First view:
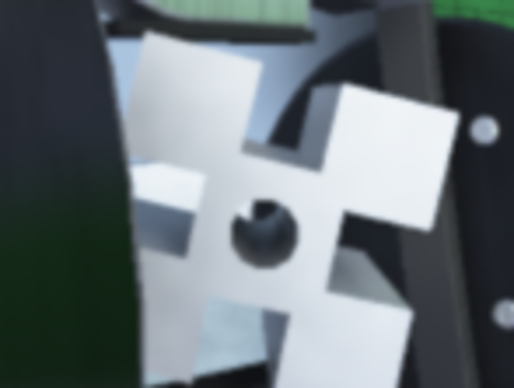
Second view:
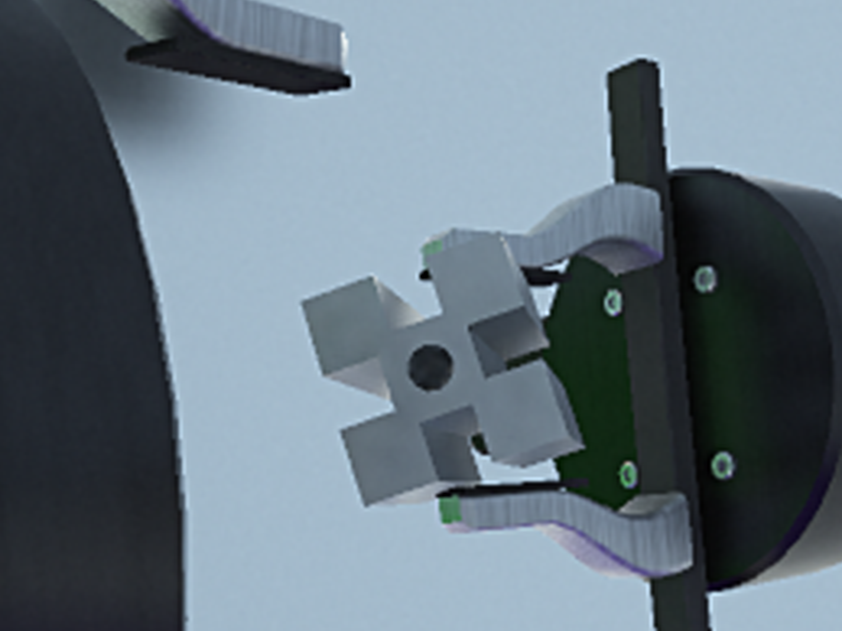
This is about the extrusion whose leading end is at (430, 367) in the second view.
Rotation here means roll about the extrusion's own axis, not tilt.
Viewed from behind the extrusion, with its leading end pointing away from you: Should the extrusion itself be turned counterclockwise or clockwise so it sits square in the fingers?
Counterclockwise

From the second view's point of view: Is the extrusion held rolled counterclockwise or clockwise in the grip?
Counterclockwise

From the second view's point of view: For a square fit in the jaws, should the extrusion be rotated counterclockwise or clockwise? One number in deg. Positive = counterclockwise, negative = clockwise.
-14.3

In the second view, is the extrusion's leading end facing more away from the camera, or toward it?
Toward

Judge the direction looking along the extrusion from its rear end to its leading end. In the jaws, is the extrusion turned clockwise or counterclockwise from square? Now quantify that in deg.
Clockwise, 14.3°
